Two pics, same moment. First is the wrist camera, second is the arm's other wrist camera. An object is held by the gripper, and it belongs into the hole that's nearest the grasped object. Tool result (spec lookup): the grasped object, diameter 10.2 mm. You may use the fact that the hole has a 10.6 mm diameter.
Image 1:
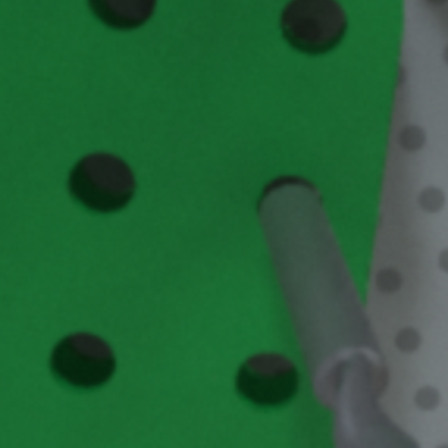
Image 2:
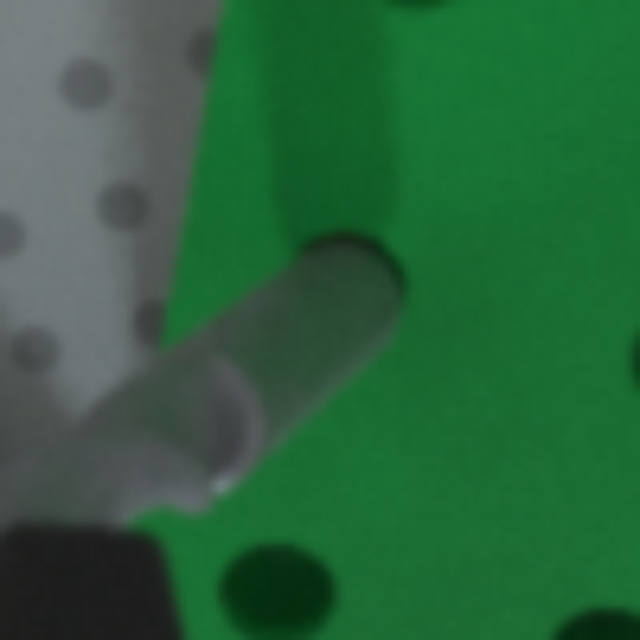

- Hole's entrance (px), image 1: (290, 207)
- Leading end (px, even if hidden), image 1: (289, 210)
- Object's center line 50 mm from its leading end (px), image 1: (352, 381)
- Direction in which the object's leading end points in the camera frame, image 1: [-0.28, -0.41, 0.87]
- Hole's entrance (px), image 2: (343, 290)
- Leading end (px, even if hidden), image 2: (342, 302)
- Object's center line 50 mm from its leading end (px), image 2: (191, 424)
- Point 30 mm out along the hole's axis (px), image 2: (326, 453)
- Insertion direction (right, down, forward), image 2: [0.08, -0.56, 0.83]
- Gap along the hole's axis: 2.5 mm
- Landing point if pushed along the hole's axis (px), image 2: (343, 290)
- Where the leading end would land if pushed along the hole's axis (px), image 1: (290, 206)

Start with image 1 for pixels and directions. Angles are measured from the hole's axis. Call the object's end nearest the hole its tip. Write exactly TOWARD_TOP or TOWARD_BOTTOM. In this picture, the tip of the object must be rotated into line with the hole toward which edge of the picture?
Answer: TOWARD_BOTTOM

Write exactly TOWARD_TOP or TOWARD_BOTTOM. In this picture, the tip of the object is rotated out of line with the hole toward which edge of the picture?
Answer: TOWARD_TOP

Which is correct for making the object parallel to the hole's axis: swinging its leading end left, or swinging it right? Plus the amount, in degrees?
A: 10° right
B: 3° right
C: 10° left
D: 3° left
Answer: A

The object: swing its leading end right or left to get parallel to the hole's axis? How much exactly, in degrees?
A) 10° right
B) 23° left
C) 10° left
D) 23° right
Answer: A
